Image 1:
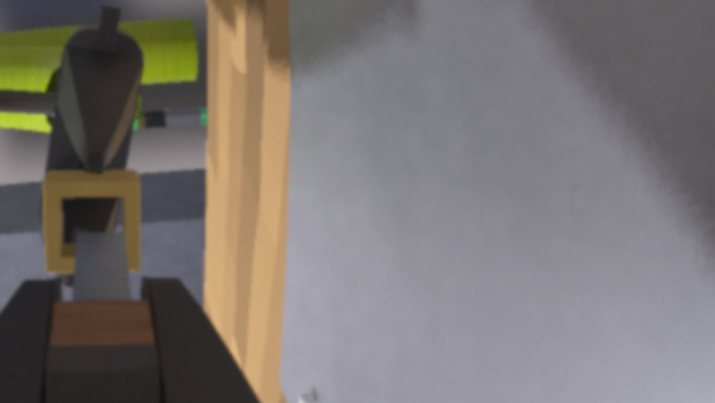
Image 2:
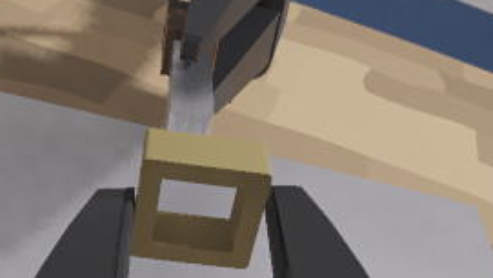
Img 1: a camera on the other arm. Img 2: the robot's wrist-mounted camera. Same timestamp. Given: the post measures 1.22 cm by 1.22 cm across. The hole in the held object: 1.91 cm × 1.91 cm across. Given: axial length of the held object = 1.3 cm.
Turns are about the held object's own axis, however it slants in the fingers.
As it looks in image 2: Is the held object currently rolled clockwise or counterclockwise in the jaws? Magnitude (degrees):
Clockwise, 10 degrees
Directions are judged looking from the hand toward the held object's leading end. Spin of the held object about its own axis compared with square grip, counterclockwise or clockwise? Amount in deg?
Clockwise, 10 degrees
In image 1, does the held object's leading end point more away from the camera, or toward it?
Toward
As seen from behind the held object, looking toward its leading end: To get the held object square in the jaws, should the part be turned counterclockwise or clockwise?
Counterclockwise
